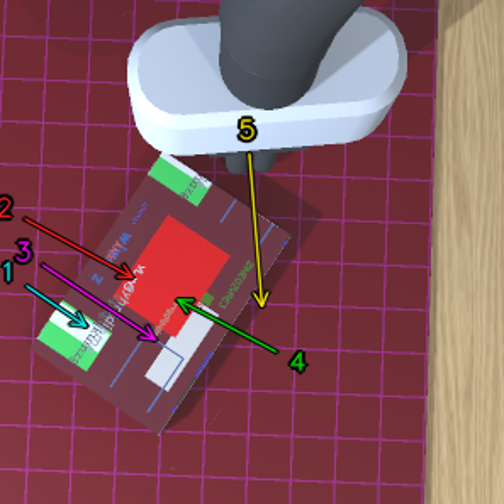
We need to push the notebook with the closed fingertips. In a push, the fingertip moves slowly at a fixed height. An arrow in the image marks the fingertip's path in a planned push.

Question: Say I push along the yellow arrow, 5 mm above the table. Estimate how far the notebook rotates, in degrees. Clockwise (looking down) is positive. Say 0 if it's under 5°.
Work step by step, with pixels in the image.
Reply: The push goes from [249, 153] to [262, 306].
In the image, it goes mostly down.
The center of mass is at [160, 293].
The push's line passes right of the center of mass.
Pushing down, right of the center of mass, turns it clockwise.
Answer: 34
